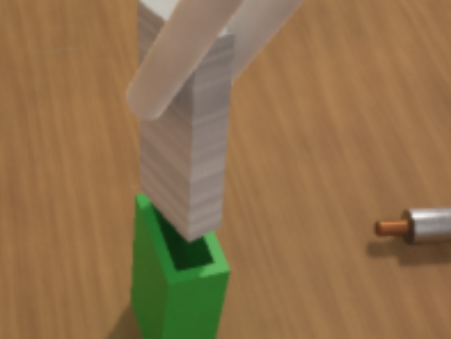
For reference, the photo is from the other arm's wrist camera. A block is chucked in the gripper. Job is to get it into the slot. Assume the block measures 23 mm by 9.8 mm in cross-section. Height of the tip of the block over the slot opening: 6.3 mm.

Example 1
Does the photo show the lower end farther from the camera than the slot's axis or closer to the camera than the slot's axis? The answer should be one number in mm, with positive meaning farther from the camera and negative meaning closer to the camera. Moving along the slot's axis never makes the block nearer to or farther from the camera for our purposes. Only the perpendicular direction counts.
+2.4
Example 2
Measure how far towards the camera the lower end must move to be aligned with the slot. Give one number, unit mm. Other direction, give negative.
+2.4
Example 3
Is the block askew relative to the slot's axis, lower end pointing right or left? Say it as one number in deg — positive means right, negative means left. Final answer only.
+3.9
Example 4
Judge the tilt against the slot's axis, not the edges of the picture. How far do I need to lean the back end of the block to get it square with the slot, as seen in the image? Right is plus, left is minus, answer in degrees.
3.9°
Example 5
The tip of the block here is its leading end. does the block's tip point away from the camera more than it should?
no
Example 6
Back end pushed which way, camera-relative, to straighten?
Toward the camera.
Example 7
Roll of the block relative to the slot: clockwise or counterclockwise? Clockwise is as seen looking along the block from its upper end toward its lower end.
counterclockwise
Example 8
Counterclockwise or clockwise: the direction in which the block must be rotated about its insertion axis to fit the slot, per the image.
clockwise
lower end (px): x=179, y=209
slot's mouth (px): x=181, y=231
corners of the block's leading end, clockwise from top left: x=140, y=190, x=171, y=178, x=220, y=228, x=188, y=242
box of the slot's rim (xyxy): [149, 193, 215, 271]
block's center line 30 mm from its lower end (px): x=181, y=115
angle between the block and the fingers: 34.5°
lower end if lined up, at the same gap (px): x=183, y=216
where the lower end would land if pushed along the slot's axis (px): x=177, y=223
